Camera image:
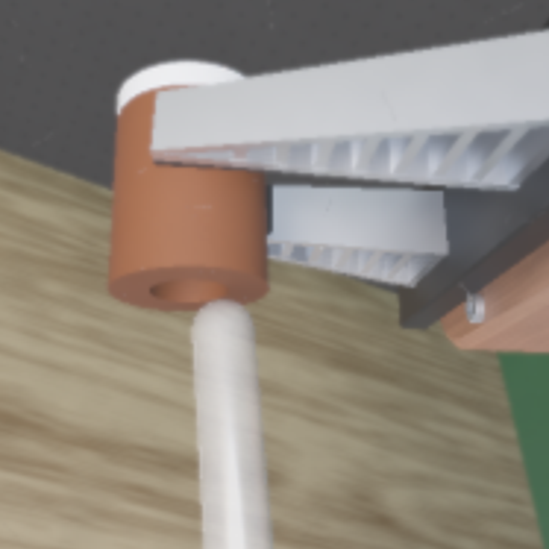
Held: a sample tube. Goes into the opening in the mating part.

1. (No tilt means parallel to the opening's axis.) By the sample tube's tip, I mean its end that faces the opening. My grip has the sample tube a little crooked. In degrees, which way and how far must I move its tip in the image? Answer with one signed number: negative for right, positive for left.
-4°

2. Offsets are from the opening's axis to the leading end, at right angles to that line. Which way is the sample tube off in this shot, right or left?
It's off to the right.

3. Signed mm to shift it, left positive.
4.3 mm
